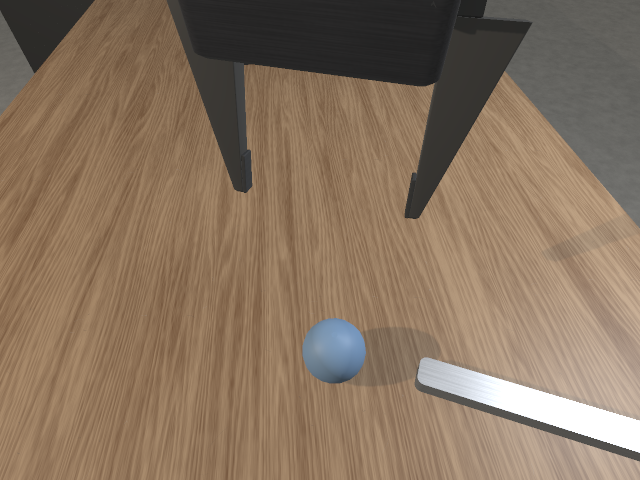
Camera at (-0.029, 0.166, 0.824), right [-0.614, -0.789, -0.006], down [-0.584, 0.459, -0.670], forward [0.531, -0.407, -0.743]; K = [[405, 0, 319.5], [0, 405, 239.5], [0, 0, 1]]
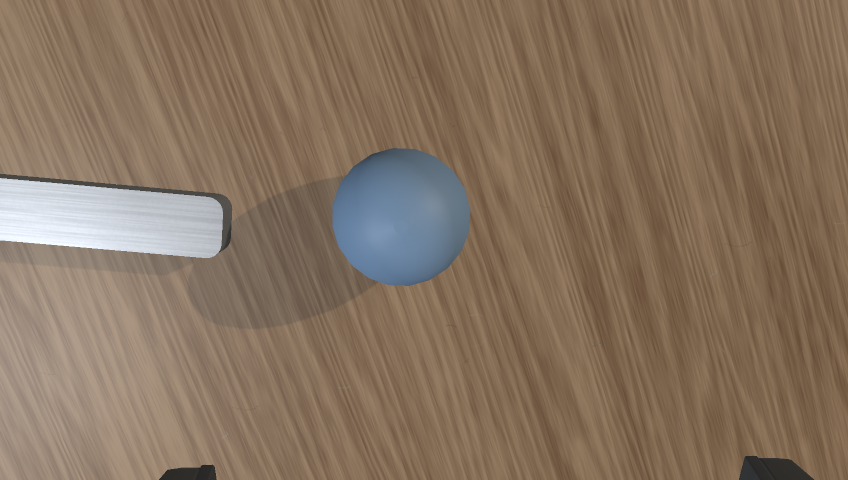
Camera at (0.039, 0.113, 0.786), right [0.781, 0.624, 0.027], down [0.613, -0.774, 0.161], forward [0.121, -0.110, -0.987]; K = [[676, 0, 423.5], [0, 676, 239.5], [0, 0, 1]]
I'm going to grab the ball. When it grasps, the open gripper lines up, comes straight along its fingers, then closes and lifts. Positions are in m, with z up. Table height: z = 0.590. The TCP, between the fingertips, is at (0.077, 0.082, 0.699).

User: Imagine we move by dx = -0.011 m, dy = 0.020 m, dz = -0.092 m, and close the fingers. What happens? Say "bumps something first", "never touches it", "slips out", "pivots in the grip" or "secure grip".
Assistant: secure grip

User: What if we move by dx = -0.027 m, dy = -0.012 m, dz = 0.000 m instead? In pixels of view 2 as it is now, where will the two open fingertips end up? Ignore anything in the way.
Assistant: (2, 434) and (537, 426)

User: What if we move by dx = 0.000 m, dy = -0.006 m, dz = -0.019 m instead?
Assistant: (230, 448) and (660, 441)

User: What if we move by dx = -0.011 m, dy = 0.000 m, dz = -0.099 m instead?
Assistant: (283, 279) and (540, 277)

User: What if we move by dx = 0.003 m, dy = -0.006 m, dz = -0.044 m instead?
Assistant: (271, 401) and (622, 396)

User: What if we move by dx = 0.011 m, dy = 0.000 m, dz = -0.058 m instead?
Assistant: (328, 377) and (648, 373)

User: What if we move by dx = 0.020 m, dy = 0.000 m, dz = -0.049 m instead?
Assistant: (358, 418) and (695, 413)
